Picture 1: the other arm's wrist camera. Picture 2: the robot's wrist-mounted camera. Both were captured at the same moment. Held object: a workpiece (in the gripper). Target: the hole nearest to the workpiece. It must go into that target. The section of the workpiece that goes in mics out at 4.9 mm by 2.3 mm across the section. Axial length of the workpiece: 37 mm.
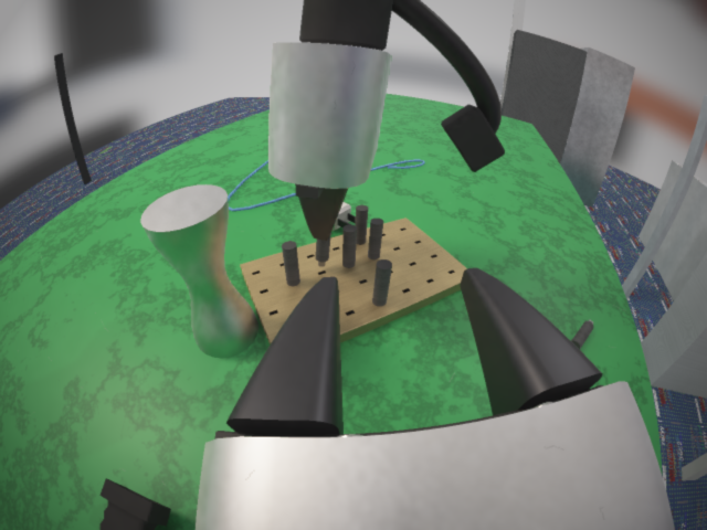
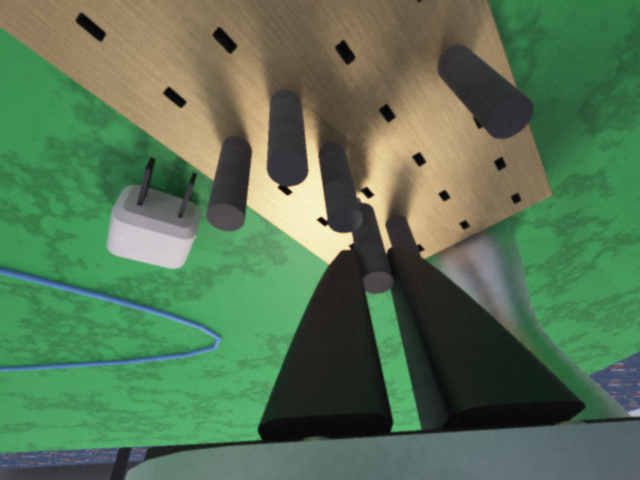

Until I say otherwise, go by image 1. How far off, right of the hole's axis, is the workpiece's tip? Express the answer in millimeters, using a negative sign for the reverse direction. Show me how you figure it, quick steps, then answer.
Tip at (321, 265), hole at (321, 272)
Gap along the axis ≈ 3.0 mm
Pushed straight in, it lands at (321, 269)
Its miss has a component of 0.2 px left
Scale that way ≈ 1.44 px/mm
Offset = 0.2 / 1.44 = 0.1 mm
Final answer: -0.1
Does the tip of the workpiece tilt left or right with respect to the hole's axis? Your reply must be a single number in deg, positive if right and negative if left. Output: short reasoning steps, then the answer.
Tip at (321, 265)
20 mm back along its center line: (323, 242)
If it were straight, that would be at (320, 242)
The difference has a component of 2.7 px right
At about 1.53 px/mm, that's 2.7 / 1.53 = 1.8 mm
Its rear end leans asin(1.8 / 20) = 5° that way, so its tip points left
Final answer: -5
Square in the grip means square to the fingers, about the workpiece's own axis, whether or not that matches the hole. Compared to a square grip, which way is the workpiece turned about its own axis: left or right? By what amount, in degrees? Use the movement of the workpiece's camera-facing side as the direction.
25° right
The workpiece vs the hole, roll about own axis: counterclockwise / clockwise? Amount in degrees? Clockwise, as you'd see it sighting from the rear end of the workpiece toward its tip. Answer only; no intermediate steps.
12° clockwise
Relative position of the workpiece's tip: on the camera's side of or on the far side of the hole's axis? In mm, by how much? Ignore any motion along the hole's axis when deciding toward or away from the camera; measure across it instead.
3.8 mm to the far side
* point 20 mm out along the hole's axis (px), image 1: (321, 249)
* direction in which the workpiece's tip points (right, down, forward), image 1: [-0.12, 0.78, 0.62]
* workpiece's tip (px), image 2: (358, 201)
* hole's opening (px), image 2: (367, 192)
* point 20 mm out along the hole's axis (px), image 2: (379, 233)
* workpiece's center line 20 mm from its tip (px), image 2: (367, 239)
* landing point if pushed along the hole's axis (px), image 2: (357, 196)
